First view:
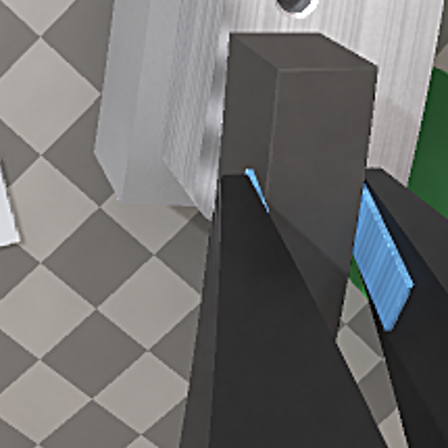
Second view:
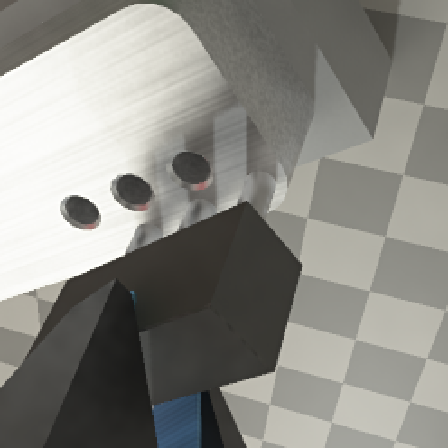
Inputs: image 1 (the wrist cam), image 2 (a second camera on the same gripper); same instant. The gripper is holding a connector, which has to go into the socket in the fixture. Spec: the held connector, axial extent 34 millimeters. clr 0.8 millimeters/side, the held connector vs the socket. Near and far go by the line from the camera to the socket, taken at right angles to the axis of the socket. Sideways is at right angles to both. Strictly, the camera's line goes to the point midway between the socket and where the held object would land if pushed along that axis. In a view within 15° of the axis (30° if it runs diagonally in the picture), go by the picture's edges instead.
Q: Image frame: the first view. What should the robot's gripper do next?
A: Tilt the connector's tail end 2 deg right, pivoting on its leading end. Twist it 5 deg clockwise, as seen from its tail end. Move the connector 8 mm right and 9 mm toward the top of the picture. Then guide it straight in.
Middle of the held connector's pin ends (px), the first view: (232, 129)
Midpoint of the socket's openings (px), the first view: (284, 70)
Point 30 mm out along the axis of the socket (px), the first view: (372, 131)
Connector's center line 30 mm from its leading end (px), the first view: (300, 204)
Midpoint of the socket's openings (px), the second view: (132, 192)
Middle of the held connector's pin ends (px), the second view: (202, 209)
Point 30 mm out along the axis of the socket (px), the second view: (59, 321)
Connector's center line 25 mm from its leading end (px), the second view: (155, 323)
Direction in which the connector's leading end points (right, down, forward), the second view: [0.29, -0.65, 0.70]
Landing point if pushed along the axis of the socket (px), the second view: (202, 208)
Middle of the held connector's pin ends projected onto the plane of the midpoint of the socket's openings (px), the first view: (232, 128)
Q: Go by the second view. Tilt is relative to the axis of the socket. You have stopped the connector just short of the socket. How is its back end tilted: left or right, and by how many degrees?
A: Right, 2°
